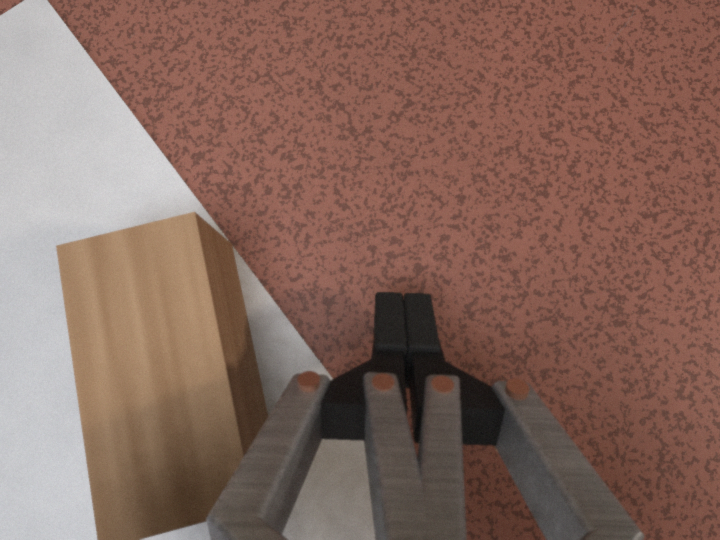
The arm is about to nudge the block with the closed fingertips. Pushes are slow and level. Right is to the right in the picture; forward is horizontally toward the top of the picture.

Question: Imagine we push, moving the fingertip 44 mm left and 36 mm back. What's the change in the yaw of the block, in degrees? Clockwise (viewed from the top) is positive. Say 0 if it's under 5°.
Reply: 36

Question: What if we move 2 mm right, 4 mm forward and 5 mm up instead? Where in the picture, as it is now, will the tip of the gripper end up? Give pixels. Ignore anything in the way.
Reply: (408, 296)
